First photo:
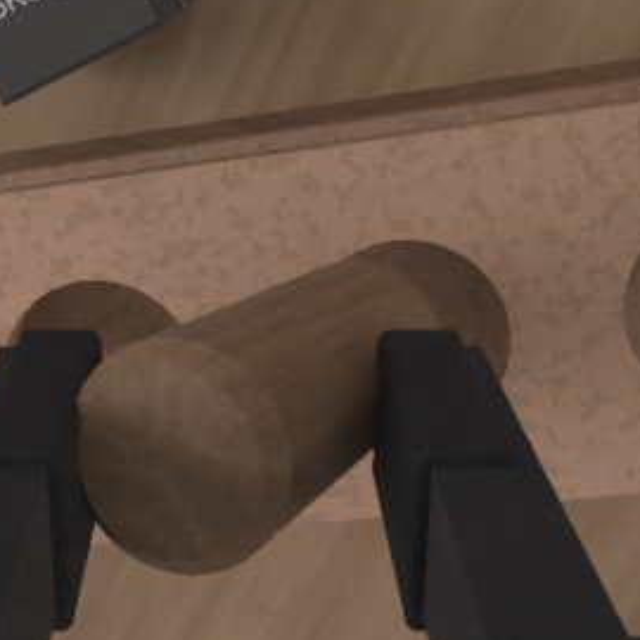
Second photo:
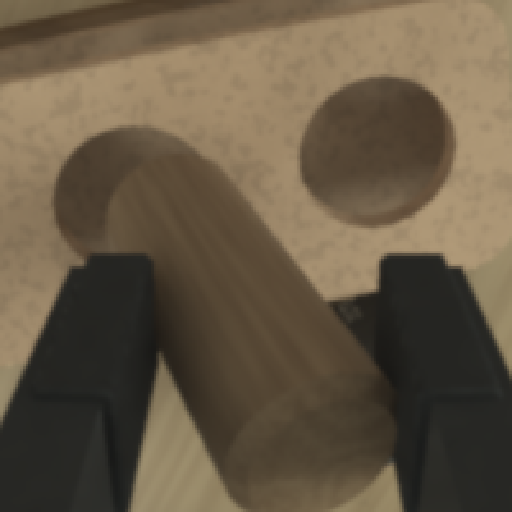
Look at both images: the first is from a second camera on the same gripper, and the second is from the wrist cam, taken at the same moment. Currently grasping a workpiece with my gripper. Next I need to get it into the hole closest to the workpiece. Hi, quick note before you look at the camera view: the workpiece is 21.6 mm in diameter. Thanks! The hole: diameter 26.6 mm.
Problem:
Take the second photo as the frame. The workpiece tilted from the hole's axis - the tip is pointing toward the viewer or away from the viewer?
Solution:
toward
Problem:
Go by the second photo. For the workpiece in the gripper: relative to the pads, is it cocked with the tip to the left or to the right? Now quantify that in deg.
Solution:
22 degrees left
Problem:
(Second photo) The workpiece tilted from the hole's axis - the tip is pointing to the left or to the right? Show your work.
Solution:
Tip at x=169, y=210
50 mm back along its center line: x=294, y=414
If it were straight, that would be at x=187, y=402
The difference has a component of 109.2 px to the right
At about 8.99 px/mm, that's 109.2 / 8.99 = 12.1 mm
Its rear end leans asin(12.1 / 50) = 14° that way, so its tip points to the left
Answer: left
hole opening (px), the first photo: x=404, y=342
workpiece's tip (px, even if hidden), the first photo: x=361, y=344
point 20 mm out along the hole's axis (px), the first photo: x=401, y=392
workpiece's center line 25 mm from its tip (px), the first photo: x=295, y=385
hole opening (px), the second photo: x=135, y=204
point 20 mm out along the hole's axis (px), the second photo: x=135, y=262
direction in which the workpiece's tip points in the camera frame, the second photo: [-0.37, -0.44, 0.82]
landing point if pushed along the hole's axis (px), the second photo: x=168, y=204
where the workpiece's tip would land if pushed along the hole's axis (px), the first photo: x=362, y=338
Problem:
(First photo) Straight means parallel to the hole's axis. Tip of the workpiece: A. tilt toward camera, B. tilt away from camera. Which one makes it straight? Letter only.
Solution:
A
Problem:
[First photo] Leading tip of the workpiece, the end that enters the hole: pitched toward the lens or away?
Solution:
Away
